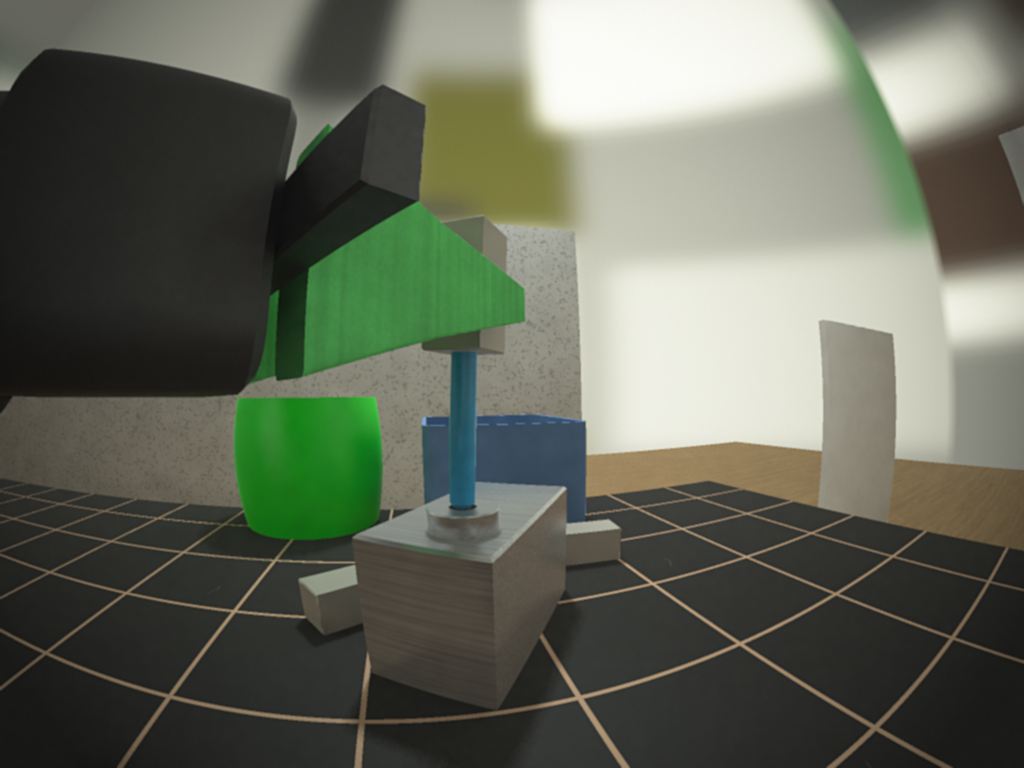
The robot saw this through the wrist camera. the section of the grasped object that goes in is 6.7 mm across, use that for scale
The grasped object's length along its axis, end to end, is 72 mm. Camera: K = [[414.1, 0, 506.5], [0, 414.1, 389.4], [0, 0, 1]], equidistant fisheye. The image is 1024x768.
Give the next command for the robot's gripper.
It's lined up and straight, so guide it straight in.
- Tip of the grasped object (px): (462, 505)
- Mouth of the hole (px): (462, 506)
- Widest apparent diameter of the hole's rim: 28 px
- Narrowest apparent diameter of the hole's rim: 7 px
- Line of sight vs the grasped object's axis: 73.5 degrees
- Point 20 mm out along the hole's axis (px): (460, 429)
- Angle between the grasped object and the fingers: 90.2 degrees
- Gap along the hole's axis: 0.3 mm
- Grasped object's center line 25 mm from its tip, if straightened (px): (459, 408)
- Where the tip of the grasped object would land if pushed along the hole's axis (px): (462, 506)
